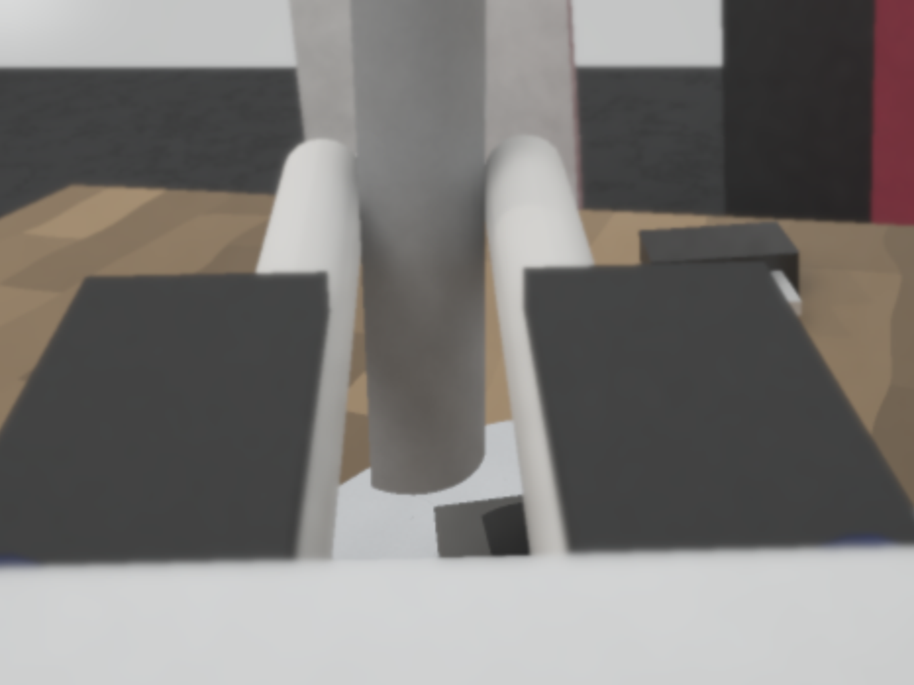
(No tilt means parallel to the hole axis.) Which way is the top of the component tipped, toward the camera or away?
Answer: toward

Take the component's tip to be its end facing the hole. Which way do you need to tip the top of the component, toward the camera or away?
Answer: away

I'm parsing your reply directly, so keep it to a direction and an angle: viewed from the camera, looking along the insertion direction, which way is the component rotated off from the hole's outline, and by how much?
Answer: clockwise 5°

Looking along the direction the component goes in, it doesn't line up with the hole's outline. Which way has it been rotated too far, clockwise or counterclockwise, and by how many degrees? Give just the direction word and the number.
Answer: clockwise 5

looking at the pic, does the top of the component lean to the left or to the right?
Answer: right

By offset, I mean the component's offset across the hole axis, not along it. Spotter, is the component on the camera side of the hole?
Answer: Yes

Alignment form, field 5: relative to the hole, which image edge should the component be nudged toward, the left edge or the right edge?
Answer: Right edge
